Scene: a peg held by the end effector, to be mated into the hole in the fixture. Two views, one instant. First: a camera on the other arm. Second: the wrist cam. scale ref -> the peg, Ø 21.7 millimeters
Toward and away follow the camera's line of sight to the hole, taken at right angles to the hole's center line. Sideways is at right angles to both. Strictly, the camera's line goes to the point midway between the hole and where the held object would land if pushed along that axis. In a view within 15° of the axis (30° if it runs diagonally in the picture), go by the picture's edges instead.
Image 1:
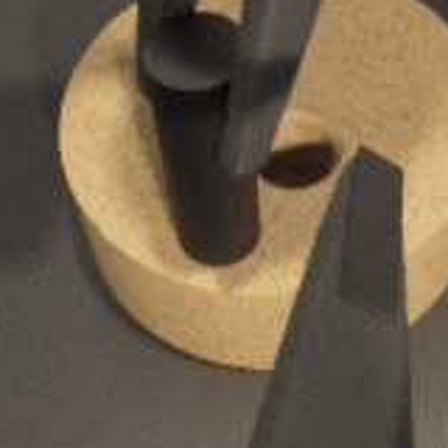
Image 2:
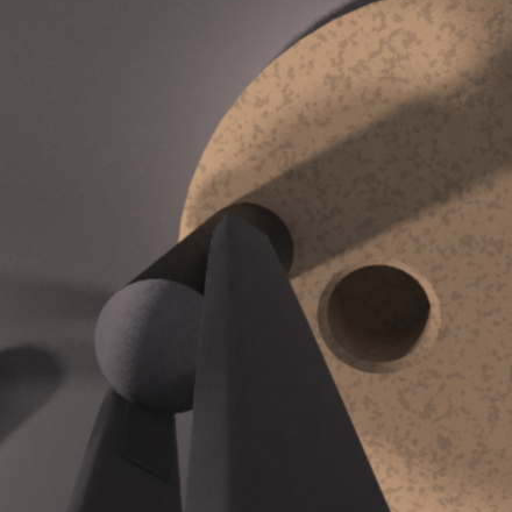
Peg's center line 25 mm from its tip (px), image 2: (221, 278)
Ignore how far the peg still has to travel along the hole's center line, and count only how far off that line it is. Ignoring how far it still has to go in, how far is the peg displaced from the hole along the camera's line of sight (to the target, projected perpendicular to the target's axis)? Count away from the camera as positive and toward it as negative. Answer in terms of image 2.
-1.4 mm
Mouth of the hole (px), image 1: (293, 149)
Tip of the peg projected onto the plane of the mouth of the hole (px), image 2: (247, 249)
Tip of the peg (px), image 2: (245, 250)
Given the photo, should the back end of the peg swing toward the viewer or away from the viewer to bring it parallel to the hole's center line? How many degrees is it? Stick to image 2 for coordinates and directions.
1° toward
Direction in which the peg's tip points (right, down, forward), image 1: [-0.09, 0.64, 0.76]
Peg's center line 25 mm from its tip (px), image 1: (210, 172)
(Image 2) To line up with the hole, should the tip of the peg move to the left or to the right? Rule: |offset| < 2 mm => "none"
Right
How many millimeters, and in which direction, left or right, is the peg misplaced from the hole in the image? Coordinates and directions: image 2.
32.8 mm, left
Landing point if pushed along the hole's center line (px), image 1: (219, 234)
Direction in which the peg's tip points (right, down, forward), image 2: [0.26, -0.29, 0.92]
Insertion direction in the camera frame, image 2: [0.25, -0.28, 0.93]
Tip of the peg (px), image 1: (218, 230)
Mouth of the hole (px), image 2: (377, 316)
